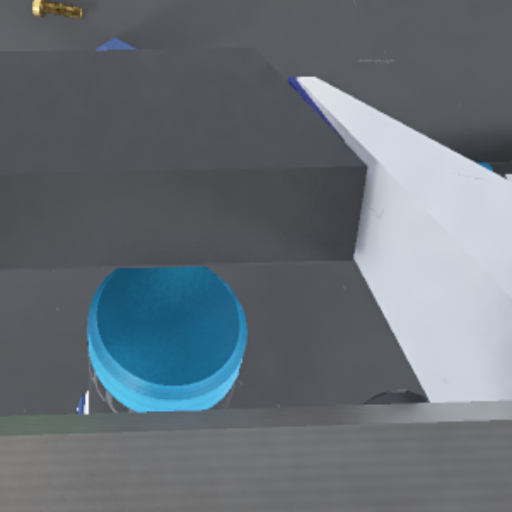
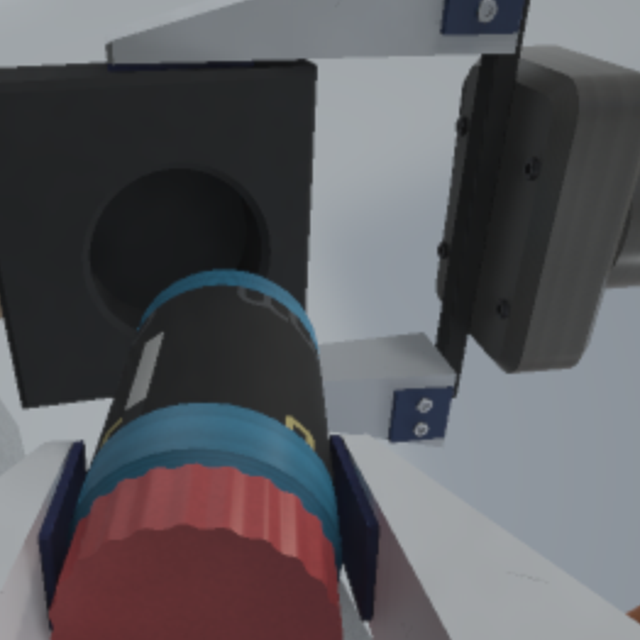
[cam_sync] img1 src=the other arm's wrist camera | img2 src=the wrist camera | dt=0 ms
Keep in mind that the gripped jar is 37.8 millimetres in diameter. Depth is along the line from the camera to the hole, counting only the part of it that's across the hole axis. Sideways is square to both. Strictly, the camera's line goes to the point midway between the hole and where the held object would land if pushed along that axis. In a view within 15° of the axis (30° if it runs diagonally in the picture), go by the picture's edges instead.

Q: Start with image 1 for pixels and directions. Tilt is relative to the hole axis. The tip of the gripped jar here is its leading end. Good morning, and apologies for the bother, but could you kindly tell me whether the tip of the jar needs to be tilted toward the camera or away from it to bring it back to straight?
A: Away

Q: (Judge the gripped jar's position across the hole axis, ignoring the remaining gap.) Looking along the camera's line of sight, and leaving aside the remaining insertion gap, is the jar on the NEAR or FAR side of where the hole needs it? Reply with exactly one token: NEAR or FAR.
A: NEAR

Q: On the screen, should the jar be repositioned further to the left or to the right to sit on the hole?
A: It should be repositioned further to the left.

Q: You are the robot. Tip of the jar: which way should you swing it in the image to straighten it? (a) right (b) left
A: b
